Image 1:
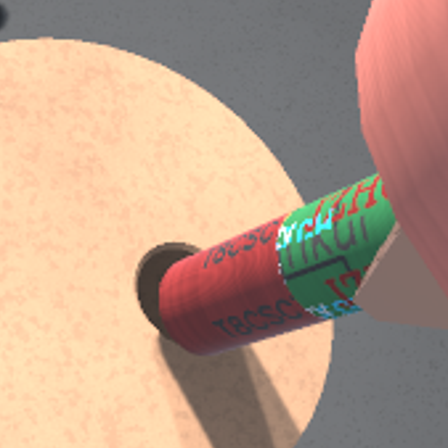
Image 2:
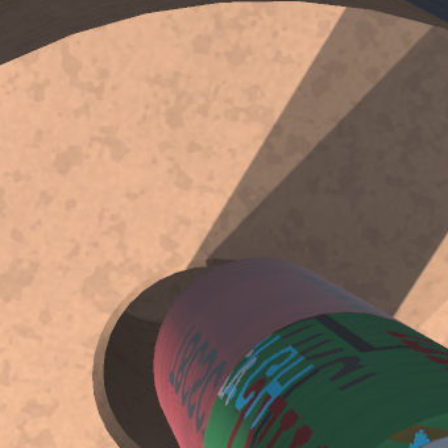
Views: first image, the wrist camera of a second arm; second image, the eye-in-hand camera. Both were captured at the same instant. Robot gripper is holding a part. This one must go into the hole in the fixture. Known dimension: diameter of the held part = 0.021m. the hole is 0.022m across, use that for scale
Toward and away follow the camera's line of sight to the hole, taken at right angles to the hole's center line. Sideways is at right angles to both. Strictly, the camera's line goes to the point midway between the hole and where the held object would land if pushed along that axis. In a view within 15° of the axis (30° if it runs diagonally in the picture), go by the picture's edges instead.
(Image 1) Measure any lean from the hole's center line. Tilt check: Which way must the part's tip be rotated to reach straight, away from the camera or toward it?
The tip must be rotated 4° away from the camera.

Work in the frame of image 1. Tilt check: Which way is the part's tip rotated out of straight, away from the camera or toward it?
The tip is rotated 4° toward the camera.

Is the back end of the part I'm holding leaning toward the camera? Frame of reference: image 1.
No.

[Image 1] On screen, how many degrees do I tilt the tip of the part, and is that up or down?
11°, down

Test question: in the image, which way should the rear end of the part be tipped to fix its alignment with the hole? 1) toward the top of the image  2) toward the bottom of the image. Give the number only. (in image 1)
1

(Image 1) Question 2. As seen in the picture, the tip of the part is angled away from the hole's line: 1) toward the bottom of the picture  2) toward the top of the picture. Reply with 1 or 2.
2

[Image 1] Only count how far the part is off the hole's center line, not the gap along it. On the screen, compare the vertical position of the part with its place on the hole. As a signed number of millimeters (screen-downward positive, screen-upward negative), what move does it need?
-4.0 mm

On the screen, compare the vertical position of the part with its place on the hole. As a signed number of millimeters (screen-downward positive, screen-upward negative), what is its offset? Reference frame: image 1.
+4.0 mm

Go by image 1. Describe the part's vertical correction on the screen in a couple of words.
Move it up

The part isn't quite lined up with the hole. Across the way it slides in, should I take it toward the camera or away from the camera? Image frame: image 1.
away

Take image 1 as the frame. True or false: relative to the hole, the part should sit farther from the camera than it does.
True

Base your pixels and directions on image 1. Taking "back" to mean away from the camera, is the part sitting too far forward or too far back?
too far forward
